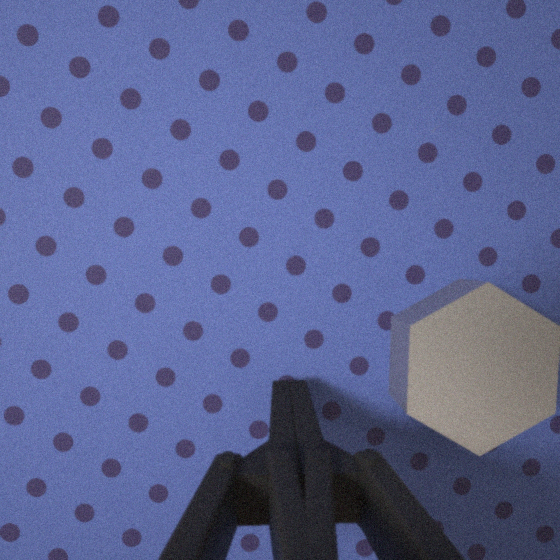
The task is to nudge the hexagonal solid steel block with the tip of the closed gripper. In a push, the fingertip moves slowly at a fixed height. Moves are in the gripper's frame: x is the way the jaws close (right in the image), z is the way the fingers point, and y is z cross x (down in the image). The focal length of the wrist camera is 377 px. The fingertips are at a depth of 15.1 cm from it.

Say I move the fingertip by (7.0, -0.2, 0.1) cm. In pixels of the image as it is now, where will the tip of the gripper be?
(460, 392)

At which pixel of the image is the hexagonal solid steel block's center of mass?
(468, 362)

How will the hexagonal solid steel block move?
It slides, and turns counterclockwise by about 20° (seen from above).
